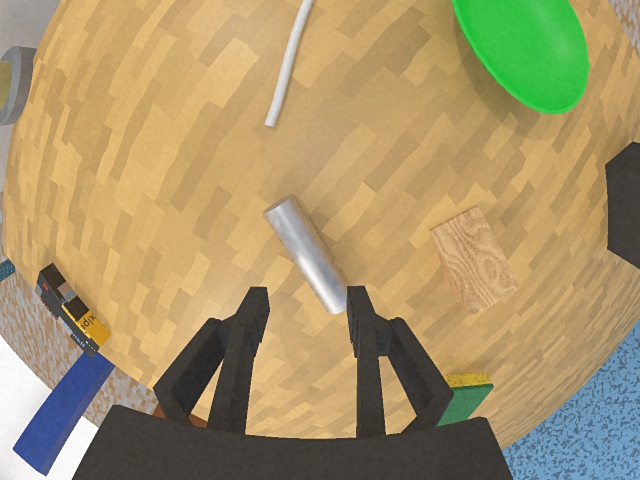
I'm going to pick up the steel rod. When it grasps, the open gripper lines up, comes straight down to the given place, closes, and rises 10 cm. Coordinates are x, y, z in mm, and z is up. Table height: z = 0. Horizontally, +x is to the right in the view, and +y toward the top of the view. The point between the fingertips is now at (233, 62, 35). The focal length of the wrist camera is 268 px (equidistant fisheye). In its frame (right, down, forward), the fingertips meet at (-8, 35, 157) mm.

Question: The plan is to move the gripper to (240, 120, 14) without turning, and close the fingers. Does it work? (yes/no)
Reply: no
